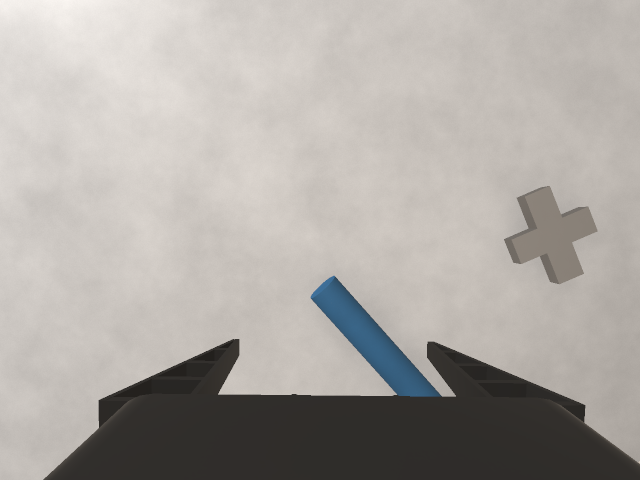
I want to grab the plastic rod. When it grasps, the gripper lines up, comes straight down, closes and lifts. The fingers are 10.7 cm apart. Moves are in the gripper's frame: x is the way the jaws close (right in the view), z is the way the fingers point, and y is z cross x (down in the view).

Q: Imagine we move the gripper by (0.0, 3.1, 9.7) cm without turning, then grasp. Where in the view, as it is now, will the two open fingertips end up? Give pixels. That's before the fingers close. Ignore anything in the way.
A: (268, 336) and (386, 337)

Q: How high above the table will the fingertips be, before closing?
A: 1.9 cm

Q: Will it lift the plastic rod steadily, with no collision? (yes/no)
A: no

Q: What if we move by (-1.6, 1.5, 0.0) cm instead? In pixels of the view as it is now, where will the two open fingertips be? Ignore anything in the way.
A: (211, 373) and (398, 375)

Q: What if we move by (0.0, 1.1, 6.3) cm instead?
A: (261, 326) and (396, 328)

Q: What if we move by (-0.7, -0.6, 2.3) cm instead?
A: (237, 323) and (402, 325)

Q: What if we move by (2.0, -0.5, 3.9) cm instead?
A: (282, 317) and (434, 318)

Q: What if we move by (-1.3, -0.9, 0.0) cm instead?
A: (217, 331) and (405, 334)

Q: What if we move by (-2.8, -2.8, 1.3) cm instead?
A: (199, 292) and (375, 294)

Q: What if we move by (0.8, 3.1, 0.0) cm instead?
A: (253, 399) and (439, 401)
